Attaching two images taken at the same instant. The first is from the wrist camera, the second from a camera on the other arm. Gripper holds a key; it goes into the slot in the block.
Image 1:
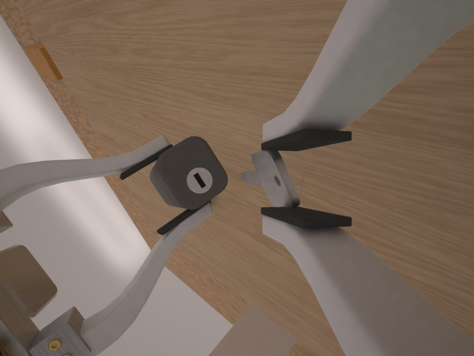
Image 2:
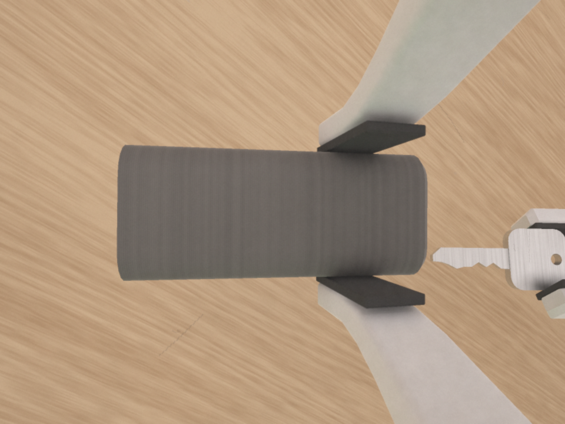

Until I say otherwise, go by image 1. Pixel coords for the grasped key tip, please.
(244, 178)
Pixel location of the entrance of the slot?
(199, 180)
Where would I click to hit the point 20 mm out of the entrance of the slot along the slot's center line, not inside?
(209, 177)
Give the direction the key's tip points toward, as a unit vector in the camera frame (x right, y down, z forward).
[-0.26, 0.00, 0.97]
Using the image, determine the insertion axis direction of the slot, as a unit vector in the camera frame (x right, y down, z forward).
[-0.33, 0.07, 0.94]
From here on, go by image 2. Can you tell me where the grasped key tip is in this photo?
(431, 257)
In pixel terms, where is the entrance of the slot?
(402, 232)
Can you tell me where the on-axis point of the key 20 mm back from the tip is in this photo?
(487, 258)
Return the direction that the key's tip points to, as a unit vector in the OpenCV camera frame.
[-1.00, -0.02, -0.06]
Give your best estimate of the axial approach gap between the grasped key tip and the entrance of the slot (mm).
18.1
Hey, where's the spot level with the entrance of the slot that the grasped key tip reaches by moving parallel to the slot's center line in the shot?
(381, 258)
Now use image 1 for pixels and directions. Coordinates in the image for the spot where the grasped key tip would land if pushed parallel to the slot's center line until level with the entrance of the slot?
(232, 181)
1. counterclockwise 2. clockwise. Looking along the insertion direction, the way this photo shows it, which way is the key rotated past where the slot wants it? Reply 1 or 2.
2
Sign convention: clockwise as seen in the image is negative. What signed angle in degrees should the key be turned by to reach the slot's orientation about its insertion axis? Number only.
8
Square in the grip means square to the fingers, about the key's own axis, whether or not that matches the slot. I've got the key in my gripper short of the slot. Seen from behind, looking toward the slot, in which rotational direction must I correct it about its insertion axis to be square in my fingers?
Clockwise
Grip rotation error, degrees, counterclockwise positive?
+26°
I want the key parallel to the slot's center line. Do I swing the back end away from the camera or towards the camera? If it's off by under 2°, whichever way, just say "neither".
Away
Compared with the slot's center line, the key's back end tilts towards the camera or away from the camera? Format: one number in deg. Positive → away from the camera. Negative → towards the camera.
-5
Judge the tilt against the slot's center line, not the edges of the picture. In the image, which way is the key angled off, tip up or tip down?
Tip up
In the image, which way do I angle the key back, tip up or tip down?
Tip down
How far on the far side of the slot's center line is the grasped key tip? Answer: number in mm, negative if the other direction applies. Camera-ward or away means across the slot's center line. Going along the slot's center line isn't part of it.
16.8
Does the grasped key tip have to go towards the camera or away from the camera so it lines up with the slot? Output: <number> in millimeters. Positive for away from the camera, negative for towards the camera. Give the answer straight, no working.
-16.8
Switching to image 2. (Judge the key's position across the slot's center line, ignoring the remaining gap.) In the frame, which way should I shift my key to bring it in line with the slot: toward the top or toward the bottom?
top
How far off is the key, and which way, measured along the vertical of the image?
8.3 mm toward the bottom
